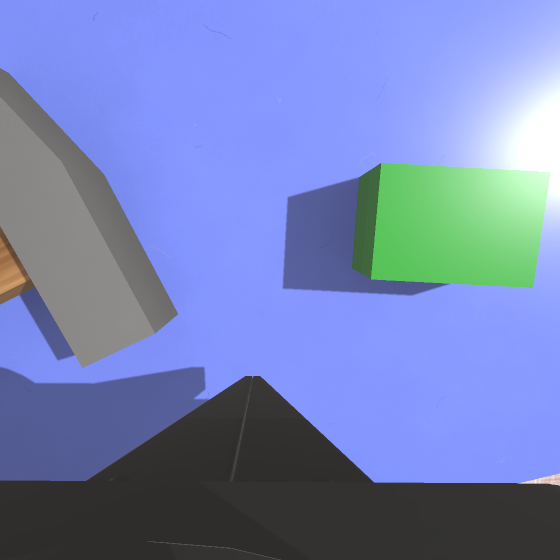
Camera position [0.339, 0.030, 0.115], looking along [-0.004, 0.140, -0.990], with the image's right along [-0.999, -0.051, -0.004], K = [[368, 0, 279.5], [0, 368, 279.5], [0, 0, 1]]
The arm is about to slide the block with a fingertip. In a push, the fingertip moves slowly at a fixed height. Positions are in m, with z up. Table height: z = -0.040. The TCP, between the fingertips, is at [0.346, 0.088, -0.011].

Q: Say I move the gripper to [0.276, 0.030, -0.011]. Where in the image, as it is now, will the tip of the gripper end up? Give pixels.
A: [466, 238]

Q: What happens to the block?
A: It slides along with almost no turn.

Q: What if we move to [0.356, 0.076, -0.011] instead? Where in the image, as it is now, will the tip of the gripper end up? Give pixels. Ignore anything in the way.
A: [227, 356]

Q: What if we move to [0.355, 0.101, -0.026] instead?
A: [233, 402]
